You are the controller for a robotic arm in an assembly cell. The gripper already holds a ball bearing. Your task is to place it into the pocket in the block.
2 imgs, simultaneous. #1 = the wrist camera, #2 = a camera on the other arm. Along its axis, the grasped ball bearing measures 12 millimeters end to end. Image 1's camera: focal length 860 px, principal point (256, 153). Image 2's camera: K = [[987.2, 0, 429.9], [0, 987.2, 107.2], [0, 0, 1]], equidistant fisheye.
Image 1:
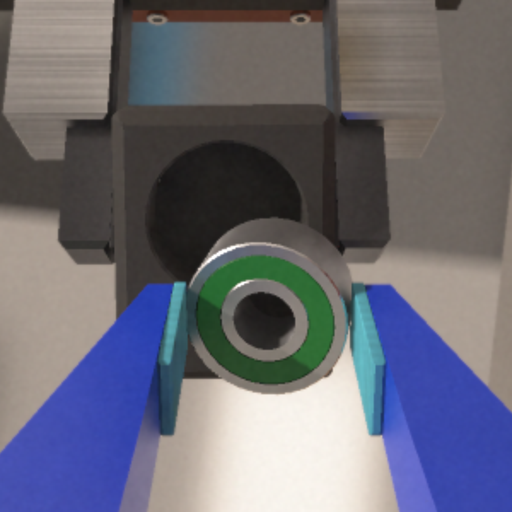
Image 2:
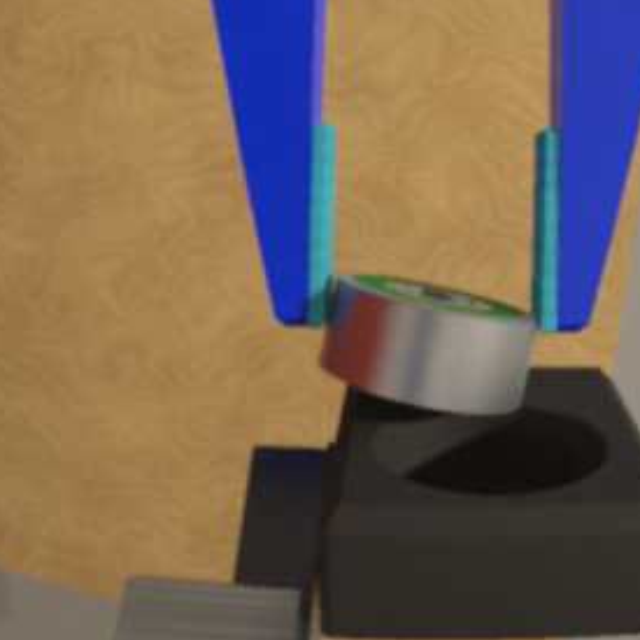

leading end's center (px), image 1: (276, 290)
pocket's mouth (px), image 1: (226, 220)
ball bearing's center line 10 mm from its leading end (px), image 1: (266, 316)
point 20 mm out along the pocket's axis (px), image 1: (223, 247)
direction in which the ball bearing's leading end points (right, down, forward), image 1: [0.19, -0.27, 0.94]
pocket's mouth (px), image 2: (490, 442)
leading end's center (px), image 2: (418, 382)
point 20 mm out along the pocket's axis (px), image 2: (495, 285)
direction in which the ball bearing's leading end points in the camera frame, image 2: [-0.22, 0.97, -0.07]
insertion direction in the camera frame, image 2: [-0.01, 1.00, 0.08]
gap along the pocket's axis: 3.6 mm
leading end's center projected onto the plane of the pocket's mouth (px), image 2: (418, 406)
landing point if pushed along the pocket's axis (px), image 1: (276, 285)
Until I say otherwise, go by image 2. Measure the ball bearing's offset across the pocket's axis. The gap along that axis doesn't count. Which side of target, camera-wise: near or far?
Far.
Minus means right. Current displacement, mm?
9.2 mm
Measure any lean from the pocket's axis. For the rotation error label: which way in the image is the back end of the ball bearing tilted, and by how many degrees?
Right, 12°
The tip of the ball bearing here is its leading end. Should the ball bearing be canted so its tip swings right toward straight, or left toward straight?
Right
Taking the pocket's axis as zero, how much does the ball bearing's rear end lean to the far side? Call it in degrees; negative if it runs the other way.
9
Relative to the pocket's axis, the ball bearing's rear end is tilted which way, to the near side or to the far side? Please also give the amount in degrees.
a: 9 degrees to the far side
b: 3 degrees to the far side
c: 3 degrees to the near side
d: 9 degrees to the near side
a
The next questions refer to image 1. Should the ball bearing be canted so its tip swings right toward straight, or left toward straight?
Left
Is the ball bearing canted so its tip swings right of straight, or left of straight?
Right
